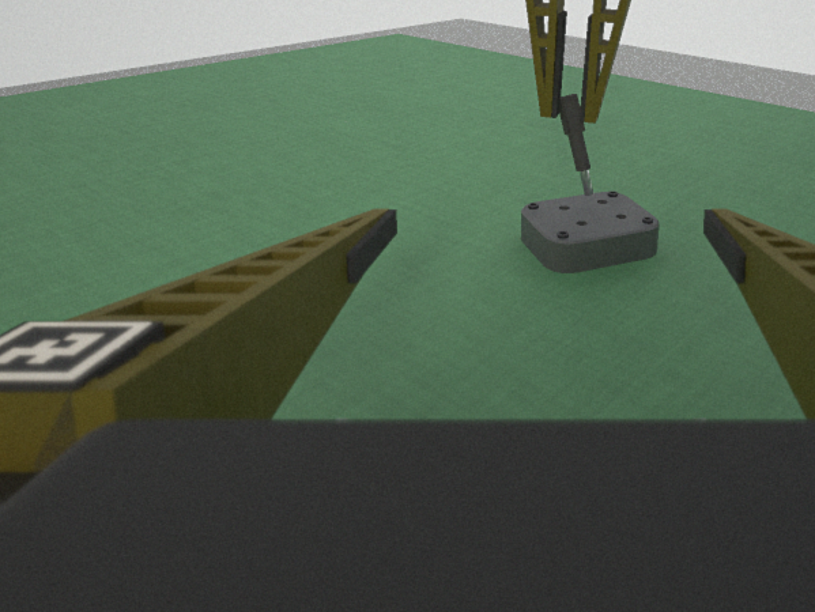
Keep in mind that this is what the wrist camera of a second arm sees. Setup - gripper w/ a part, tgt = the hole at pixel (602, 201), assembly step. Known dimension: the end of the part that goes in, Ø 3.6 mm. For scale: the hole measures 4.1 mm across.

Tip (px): [589, 194]
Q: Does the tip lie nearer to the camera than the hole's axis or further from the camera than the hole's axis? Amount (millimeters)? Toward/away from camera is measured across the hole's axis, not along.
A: Nearer, 1.4 mm
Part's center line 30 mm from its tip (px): [571, 117]
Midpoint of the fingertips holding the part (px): [569, 117]
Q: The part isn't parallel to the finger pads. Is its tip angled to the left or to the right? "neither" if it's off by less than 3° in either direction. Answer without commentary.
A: Right
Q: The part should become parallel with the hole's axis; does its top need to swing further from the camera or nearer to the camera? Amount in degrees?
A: Nearer, 7°
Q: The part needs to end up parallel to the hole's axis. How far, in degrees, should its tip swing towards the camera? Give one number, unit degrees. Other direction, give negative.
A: -7
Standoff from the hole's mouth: 3.4 mm
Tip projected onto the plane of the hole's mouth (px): [589, 202]
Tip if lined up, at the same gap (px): [602, 193]
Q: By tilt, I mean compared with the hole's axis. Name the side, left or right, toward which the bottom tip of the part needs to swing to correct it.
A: left
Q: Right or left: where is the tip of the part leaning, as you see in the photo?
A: right
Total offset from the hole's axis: 5.3 mm
